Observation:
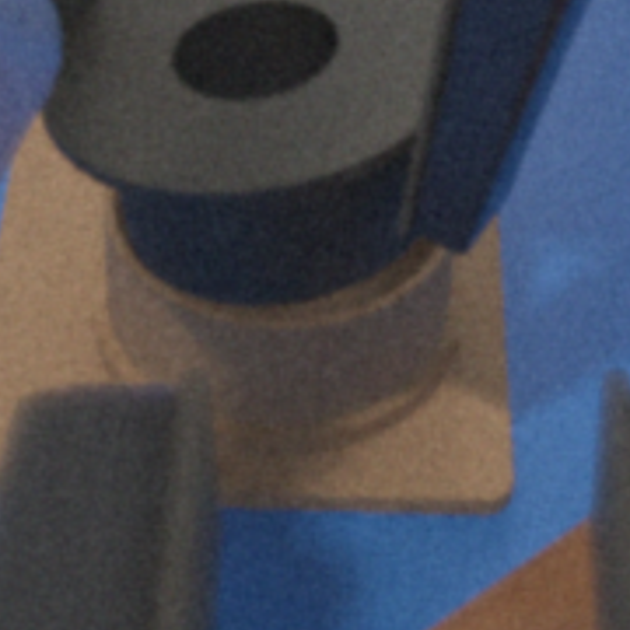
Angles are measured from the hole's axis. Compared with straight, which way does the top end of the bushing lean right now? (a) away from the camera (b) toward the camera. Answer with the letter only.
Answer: a
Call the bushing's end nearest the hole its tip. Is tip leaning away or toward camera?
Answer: toward
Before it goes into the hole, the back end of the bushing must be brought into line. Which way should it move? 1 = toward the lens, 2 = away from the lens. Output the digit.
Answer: 1
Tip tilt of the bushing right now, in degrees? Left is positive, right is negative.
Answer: -9°
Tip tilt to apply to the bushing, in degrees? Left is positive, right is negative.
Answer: +9°
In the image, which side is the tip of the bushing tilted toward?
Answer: Right
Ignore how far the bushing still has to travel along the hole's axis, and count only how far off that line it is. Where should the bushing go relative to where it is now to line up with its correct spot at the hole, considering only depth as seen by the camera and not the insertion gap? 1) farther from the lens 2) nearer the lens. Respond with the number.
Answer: 1
